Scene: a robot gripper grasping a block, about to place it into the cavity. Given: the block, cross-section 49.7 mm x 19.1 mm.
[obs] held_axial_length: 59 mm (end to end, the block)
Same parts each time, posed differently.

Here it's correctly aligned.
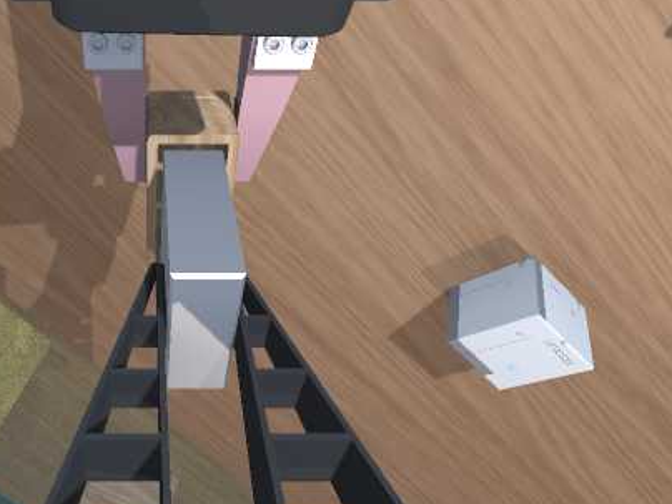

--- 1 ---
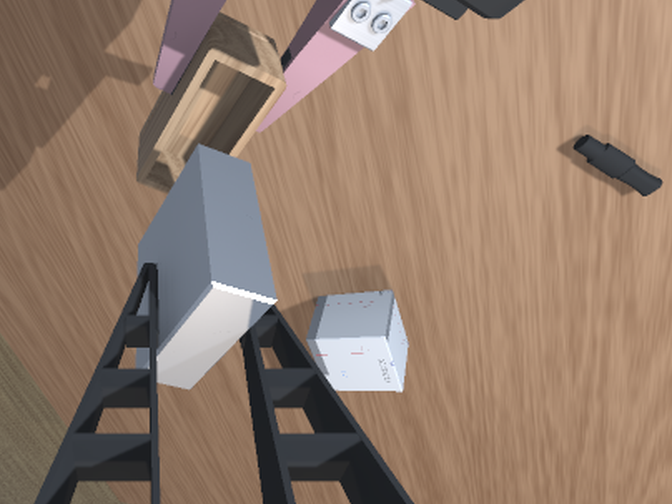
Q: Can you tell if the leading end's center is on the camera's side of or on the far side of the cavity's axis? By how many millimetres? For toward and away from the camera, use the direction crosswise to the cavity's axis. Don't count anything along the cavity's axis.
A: far side, 12 mm
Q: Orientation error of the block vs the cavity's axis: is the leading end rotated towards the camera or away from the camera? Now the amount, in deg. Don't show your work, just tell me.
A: 0 degrees
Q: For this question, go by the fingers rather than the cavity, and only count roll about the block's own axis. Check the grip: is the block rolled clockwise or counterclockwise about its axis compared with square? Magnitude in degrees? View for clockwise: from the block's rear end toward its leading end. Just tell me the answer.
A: clockwise, 23 degrees

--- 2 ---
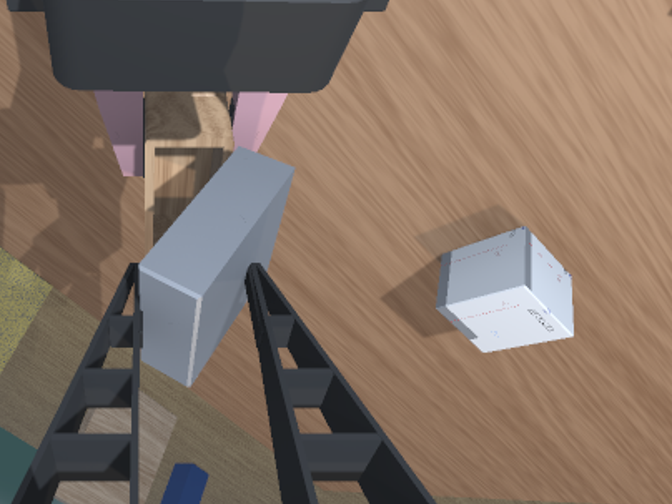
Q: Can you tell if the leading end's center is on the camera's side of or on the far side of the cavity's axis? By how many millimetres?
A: camera's side, 4 mm
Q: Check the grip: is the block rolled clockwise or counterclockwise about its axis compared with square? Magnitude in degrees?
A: counterclockwise, 1 degree

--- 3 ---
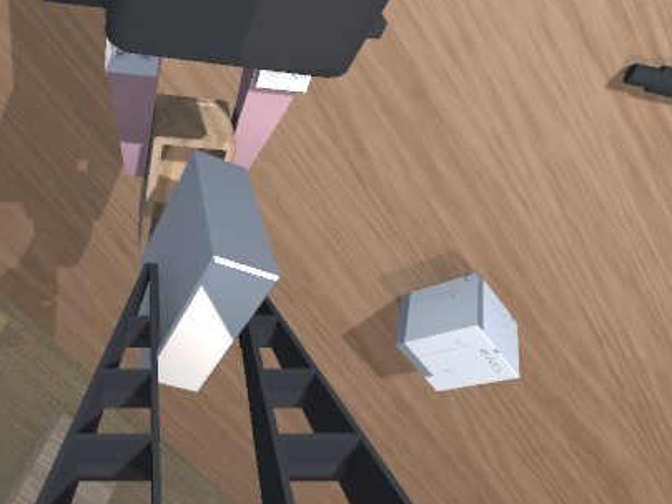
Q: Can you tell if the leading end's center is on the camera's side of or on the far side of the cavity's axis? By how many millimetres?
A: camera's side, 8 mm
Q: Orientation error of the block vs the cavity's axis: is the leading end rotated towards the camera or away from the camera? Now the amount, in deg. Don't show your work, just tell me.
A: away, 6 degrees
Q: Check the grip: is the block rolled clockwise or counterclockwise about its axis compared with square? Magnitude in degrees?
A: clockwise, 21 degrees

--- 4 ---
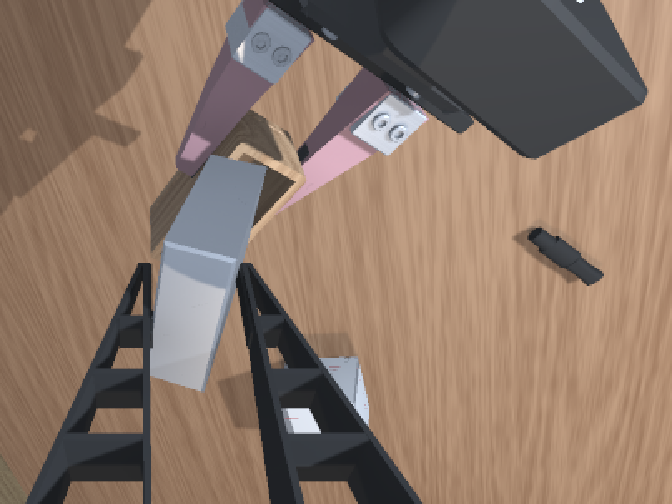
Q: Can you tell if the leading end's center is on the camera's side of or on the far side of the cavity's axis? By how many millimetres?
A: camera's side, 4 mm
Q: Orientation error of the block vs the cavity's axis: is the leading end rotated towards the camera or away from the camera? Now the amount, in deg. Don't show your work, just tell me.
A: away, 13 degrees
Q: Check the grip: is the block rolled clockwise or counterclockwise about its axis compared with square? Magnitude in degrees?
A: clockwise, 6 degrees

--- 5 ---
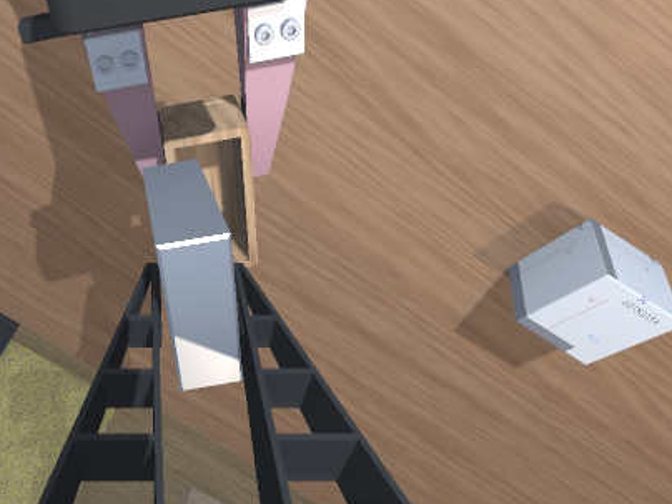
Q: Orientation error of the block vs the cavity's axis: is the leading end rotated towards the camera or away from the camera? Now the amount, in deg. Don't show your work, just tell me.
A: away, 7 degrees
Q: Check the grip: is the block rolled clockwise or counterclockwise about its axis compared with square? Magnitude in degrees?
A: counterclockwise, 9 degrees

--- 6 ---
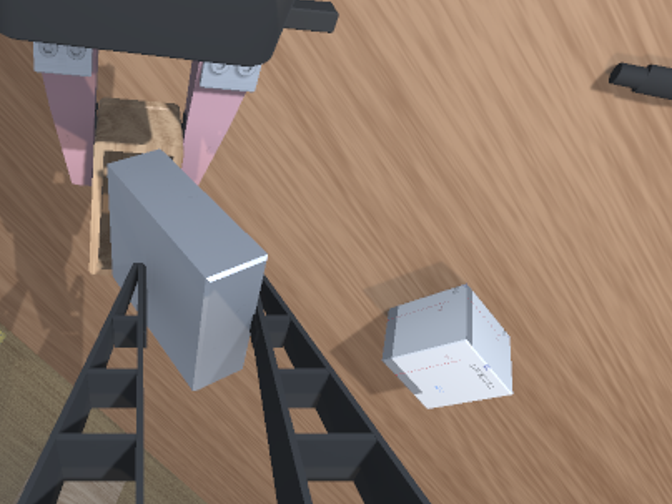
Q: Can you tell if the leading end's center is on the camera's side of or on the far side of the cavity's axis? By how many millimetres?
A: camera's side, 4 mm
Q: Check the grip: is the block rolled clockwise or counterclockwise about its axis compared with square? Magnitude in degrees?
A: 0 degrees

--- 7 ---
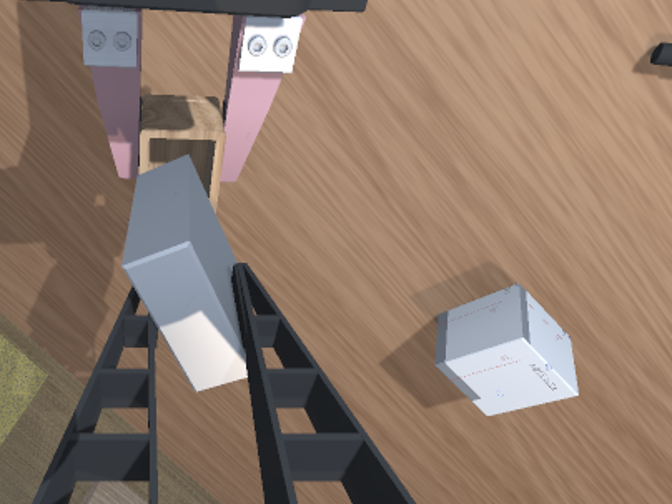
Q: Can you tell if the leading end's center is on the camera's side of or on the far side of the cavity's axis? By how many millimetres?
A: far side, 1 mm
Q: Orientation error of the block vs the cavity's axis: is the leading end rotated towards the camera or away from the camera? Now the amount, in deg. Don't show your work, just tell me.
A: away, 6 degrees
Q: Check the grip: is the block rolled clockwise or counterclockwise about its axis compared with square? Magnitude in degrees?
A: counterclockwise, 26 degrees
